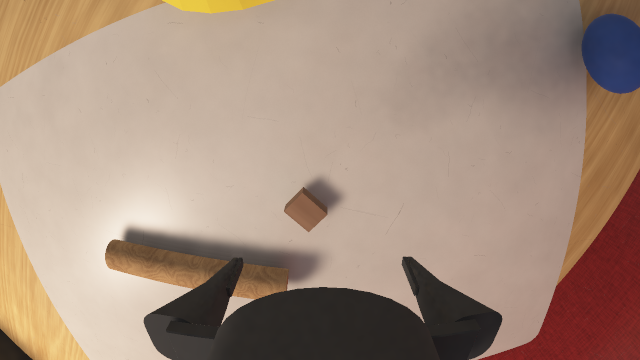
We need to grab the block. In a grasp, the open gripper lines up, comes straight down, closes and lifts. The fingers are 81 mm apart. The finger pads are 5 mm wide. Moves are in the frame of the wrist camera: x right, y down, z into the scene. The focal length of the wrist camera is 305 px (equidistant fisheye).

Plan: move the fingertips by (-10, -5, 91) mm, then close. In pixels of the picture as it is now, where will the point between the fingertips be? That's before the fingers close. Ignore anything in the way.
(308, 225)

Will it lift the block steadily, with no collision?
No
